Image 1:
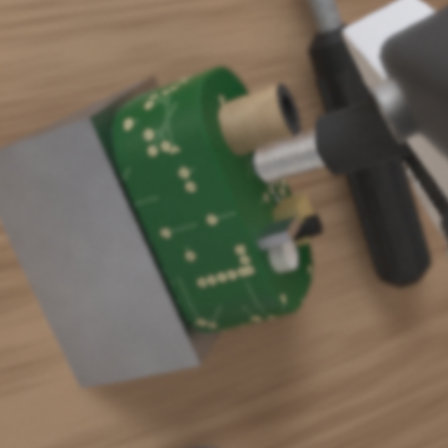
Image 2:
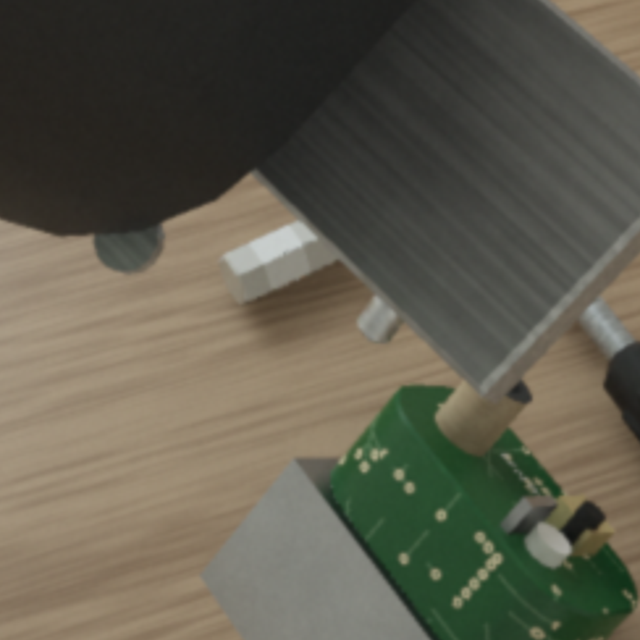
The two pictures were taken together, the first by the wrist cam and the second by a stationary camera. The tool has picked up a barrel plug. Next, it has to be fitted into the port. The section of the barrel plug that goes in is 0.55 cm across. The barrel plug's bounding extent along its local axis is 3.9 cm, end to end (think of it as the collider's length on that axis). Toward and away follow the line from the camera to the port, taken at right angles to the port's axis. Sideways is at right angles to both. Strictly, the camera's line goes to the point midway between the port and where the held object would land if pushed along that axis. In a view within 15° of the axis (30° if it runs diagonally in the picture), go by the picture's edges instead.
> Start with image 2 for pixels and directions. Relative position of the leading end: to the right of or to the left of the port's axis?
Left

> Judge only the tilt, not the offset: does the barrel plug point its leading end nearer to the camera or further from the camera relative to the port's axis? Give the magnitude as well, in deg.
Further, 5 deg

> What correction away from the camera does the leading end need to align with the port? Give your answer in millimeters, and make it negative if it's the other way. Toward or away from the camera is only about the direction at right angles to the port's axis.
35.8

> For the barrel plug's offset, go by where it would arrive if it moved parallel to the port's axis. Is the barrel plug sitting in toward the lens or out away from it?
in
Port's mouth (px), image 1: [288, 109]
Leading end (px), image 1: [260, 165]
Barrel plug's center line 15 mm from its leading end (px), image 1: [355, 137]
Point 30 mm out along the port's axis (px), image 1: [439, 55]
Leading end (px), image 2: [371, 333]
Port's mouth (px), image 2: [505, 380]
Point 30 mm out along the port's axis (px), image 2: [624, 240]
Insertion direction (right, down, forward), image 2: [-0.56, 0.72, 0.41]
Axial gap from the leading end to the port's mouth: 6.5 mm
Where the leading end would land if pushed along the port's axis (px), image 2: [344, 367]
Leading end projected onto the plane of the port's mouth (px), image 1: [220, 178]

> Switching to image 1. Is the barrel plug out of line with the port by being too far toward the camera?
Yes

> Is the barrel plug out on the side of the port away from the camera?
No
